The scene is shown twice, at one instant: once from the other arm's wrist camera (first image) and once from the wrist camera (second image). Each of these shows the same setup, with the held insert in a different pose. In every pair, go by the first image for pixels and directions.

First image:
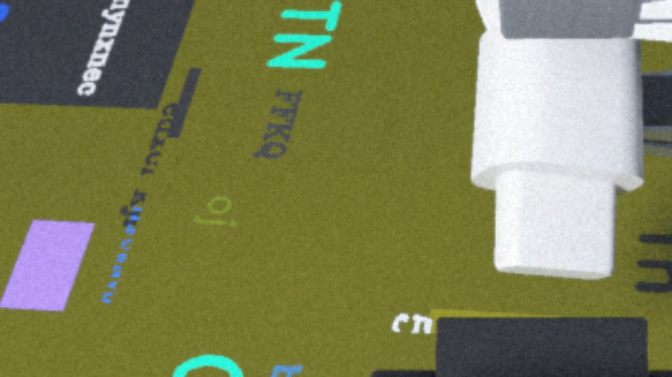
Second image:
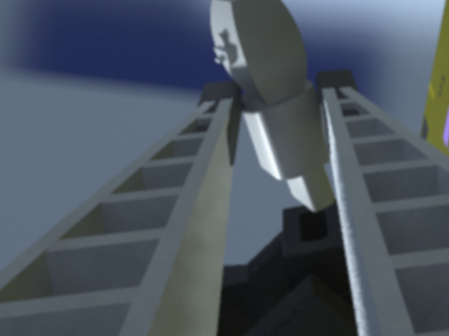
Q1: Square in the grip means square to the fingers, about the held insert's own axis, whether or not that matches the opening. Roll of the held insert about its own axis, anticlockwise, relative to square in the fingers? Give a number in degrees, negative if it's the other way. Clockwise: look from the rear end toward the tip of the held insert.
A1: 24
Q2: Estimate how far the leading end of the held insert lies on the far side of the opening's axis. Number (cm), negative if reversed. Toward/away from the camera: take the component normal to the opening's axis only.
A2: 0.1
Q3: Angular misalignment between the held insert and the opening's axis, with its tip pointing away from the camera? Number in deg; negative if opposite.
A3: 9
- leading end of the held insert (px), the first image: (555, 272)

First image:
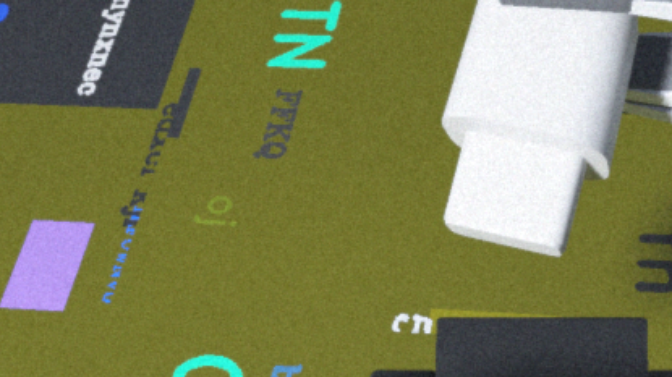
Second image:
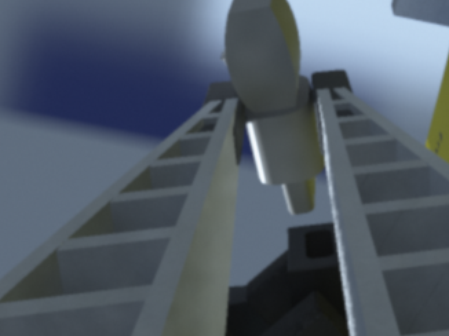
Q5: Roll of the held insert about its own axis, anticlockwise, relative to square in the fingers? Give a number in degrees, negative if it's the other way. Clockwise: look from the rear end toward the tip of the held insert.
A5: -6
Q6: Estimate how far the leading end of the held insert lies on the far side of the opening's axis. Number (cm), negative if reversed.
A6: -0.2
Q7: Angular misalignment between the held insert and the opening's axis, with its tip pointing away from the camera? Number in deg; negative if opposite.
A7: 8
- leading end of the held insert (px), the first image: (503, 240)

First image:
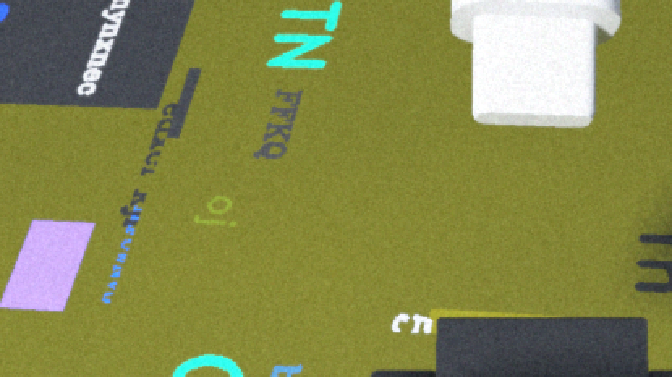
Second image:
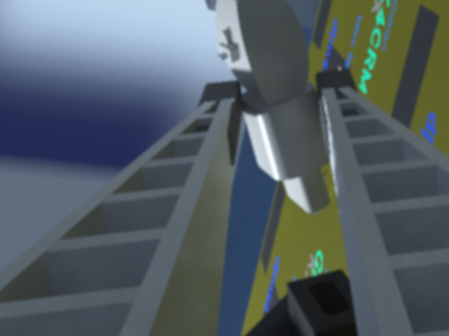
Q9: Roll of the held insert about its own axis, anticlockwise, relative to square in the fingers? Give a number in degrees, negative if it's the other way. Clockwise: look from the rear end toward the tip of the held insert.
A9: 22
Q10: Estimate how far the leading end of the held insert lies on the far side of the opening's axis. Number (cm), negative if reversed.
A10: -0.3
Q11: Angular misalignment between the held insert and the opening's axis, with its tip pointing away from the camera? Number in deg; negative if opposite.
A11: 12
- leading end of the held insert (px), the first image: (533, 119)

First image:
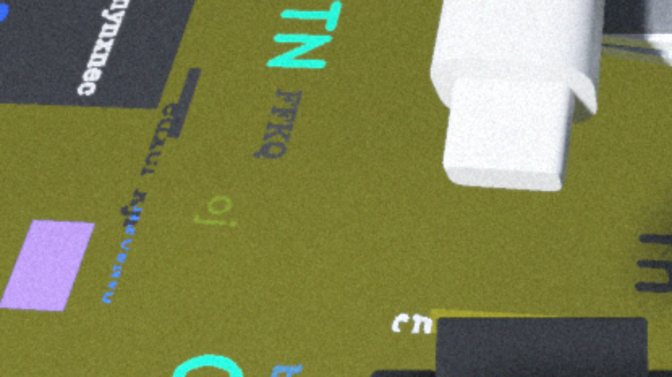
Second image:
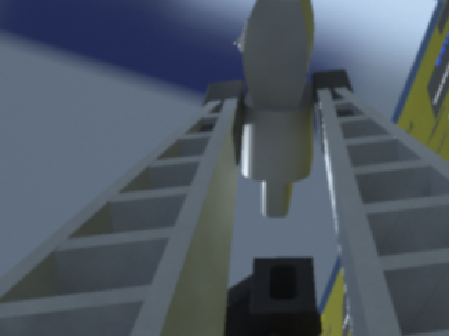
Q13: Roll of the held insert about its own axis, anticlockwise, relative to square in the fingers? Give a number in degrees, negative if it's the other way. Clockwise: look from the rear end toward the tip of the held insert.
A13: -8
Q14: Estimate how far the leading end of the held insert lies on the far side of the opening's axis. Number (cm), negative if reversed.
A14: -0.1
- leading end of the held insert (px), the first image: (503, 178)

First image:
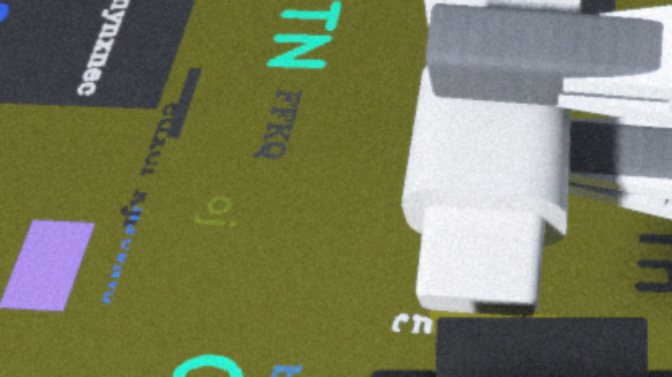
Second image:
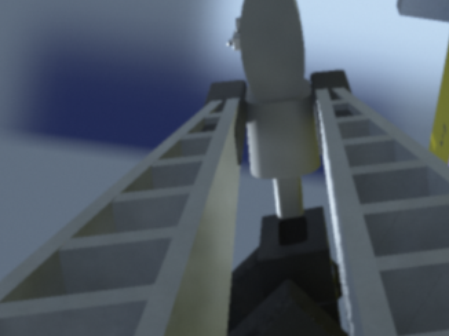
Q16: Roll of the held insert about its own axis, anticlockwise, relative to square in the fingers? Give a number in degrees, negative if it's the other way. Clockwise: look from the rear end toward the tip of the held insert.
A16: 0
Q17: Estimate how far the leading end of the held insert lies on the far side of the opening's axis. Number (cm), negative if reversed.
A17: 0.0
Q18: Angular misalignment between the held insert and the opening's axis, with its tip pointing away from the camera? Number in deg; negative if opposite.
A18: -3
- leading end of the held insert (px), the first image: (477, 305)

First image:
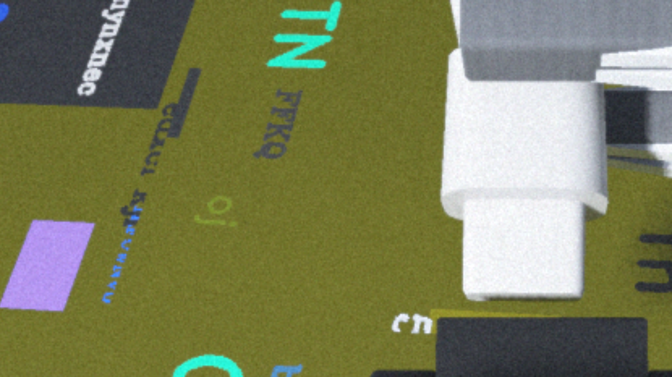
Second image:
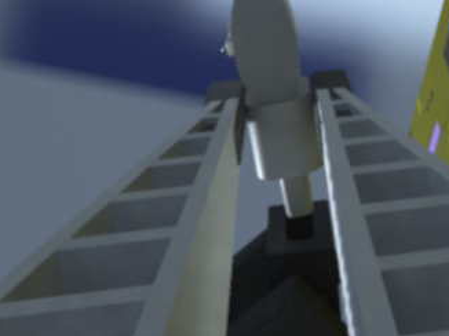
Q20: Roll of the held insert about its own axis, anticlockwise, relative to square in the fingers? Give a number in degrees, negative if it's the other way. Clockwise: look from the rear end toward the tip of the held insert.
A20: 0
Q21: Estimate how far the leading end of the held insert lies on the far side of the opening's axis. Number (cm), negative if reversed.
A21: 0.1
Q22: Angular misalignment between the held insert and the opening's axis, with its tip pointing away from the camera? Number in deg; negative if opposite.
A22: 5
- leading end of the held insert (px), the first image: (523, 297)
